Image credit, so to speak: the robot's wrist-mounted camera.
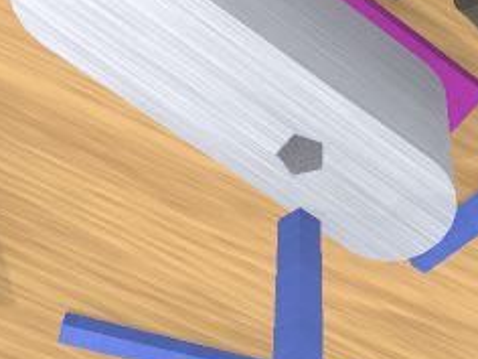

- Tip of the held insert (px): (299, 226)
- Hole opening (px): (301, 156)
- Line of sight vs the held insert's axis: 33 degrees
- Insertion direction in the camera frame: [0.06, -0.56, 0.82]

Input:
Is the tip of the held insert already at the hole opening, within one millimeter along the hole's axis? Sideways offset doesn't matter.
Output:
Yes
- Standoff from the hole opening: 0 mm
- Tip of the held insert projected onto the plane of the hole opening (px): (299, 225)

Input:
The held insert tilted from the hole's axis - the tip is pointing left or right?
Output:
Left

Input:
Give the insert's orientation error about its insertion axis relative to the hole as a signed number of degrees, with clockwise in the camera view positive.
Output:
19°

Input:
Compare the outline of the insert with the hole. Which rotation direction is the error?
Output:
Clockwise

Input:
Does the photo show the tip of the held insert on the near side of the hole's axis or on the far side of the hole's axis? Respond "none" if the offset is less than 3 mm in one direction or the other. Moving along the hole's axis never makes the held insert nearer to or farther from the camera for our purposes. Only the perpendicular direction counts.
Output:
Far side

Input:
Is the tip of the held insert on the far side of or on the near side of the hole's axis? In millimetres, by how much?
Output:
Far side, 13 mm
